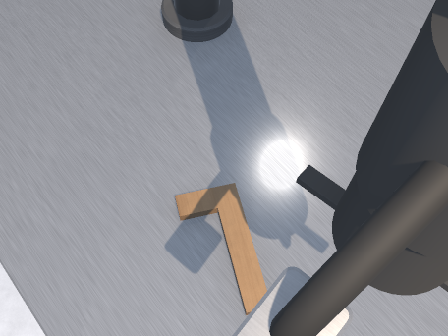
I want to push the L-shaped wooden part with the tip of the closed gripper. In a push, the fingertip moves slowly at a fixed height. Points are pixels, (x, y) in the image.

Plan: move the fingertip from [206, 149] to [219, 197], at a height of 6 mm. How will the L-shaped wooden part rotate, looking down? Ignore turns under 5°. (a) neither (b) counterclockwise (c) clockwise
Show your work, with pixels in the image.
In the image, it goes mostly down.
The center of mass is at [229, 235].
The push's line passes through the center of mass.
Pushing down, through the center of mass, slides it with almost no turn.
Answer: a
